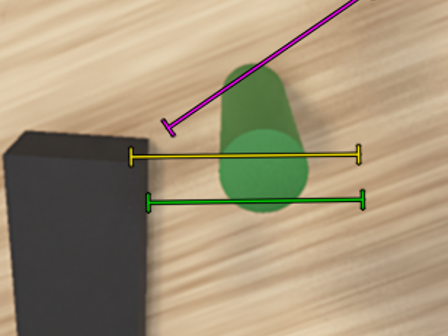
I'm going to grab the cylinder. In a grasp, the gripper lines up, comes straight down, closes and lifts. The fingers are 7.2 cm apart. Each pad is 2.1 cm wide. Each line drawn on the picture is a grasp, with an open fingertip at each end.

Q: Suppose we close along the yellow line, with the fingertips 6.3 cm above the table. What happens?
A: It's held firmly, and lifts cleanly.
